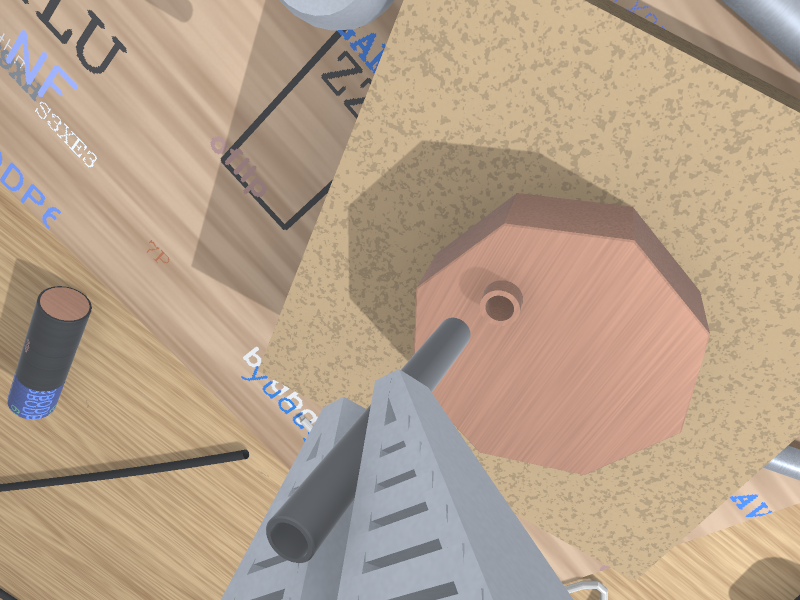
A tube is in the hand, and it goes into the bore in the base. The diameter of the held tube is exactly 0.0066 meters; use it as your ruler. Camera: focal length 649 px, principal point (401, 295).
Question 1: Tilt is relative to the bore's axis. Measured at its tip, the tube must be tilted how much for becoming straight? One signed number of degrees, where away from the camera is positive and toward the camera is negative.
-5°

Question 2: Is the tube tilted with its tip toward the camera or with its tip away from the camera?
It's tilted 5° with its tip away from the camera.

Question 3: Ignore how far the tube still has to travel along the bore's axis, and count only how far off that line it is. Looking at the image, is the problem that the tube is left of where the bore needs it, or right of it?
It's left of it.

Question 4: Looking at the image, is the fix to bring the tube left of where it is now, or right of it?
The fix is to bring it right.

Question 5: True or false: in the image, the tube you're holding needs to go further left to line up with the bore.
False

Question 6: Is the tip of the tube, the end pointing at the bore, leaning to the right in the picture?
Yes

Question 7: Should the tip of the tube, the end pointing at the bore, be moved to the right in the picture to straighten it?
No

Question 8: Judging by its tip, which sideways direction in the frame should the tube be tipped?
Left

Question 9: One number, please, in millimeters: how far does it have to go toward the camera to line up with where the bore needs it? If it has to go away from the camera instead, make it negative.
-6 mm

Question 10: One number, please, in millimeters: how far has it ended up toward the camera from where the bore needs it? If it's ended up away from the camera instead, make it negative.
+6 mm

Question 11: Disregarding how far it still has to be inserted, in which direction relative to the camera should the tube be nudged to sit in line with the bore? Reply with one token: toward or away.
away
